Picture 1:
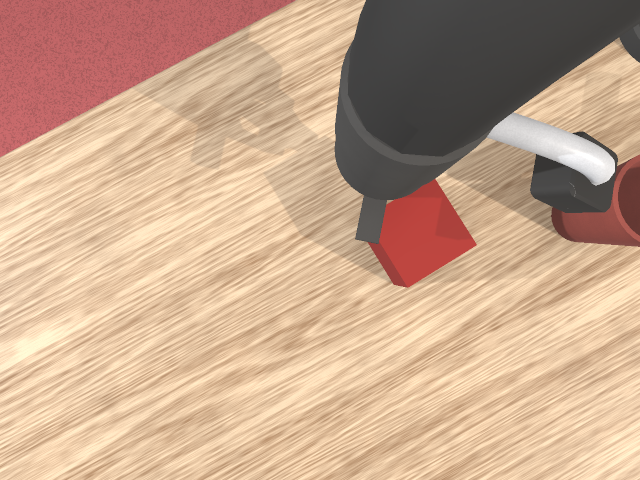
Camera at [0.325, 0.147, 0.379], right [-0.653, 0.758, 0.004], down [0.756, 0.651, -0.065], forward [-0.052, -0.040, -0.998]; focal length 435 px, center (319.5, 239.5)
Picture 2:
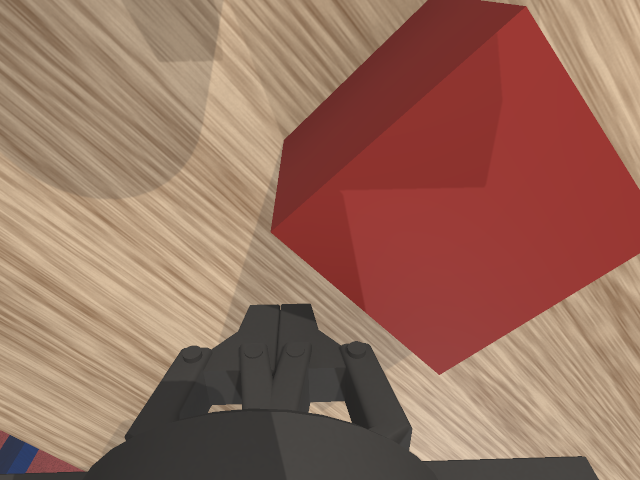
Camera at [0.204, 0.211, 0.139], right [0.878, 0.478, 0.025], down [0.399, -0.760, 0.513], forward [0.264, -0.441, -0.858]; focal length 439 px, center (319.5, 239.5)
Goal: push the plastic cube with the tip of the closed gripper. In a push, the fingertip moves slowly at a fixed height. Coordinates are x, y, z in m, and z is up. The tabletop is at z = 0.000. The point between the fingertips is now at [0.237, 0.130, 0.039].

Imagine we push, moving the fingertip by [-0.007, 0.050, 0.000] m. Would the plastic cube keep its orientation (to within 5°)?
No.

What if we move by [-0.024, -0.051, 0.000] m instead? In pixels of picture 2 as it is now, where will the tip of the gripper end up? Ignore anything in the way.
[151, 398]

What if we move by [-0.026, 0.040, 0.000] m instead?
[255, 171]

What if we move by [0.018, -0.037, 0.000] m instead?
[281, 410]

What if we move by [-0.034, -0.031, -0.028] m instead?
[163, 292]
